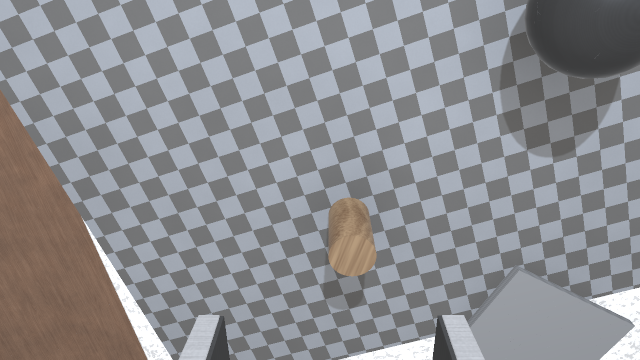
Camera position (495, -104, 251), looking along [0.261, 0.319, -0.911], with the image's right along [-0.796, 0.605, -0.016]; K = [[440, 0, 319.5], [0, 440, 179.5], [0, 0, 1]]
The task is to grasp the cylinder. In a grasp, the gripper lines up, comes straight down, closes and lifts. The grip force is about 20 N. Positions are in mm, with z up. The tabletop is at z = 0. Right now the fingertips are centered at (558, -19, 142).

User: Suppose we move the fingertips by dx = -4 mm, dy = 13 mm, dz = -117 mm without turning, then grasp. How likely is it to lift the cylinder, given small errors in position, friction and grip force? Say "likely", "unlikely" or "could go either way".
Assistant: unlikely
